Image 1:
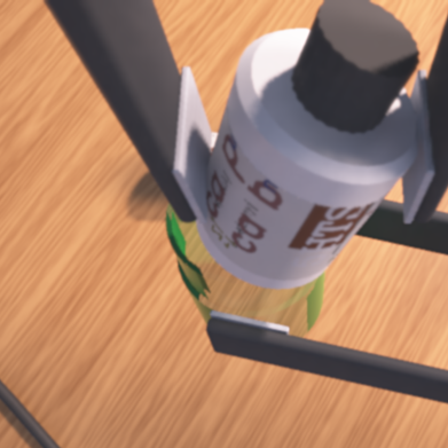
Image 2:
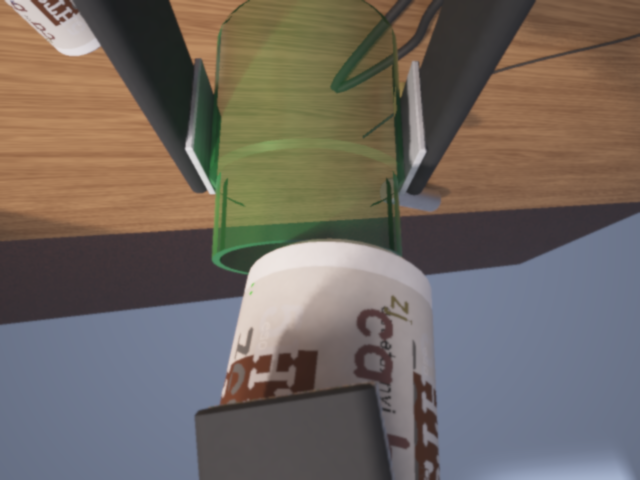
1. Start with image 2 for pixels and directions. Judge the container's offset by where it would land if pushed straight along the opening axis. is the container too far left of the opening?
no
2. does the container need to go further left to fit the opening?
yes
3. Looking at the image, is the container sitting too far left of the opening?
No
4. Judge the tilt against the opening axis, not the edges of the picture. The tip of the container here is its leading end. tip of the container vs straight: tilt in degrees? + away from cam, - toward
+20°
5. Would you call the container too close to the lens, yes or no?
Yes
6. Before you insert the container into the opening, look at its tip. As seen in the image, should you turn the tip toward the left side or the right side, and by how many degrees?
The left side, 6 degrees
